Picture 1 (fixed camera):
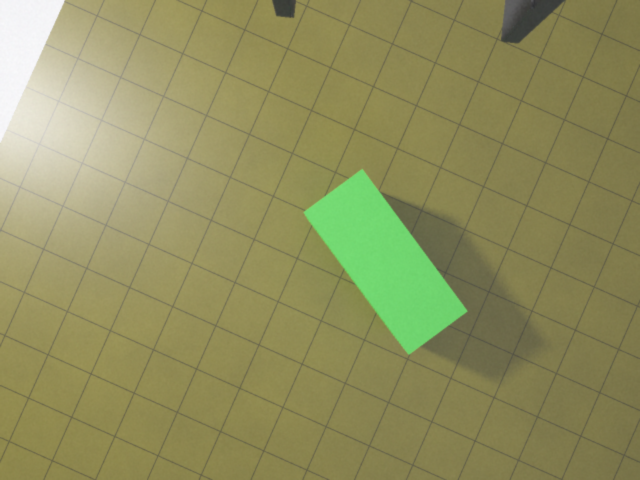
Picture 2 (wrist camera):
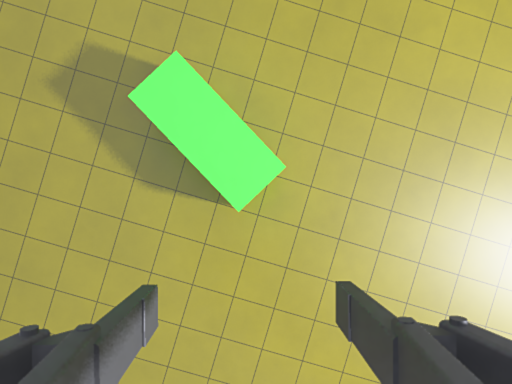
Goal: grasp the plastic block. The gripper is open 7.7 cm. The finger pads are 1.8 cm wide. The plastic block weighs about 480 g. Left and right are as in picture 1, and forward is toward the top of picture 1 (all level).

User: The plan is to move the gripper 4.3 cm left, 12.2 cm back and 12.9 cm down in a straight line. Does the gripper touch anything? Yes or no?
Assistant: No
